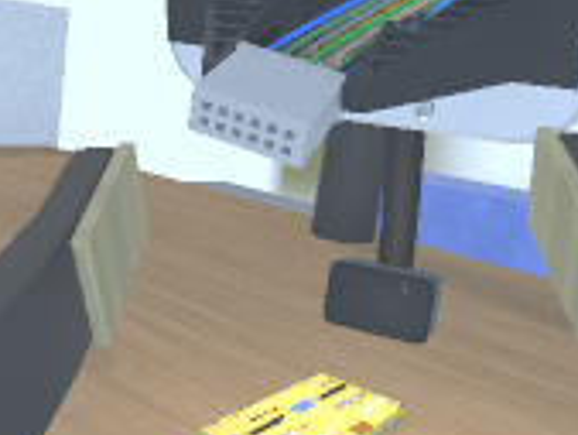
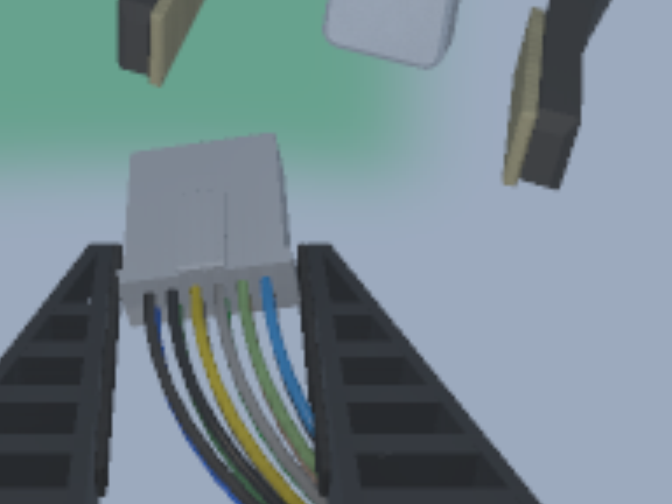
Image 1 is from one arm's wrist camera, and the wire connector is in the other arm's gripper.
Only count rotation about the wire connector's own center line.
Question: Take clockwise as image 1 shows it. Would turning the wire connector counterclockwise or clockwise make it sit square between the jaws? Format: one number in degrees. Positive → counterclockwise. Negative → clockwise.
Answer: 11

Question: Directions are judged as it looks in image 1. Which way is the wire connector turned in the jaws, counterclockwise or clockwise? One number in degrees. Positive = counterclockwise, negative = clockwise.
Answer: -11

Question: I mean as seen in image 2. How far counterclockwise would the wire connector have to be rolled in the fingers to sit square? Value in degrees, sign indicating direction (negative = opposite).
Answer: -11
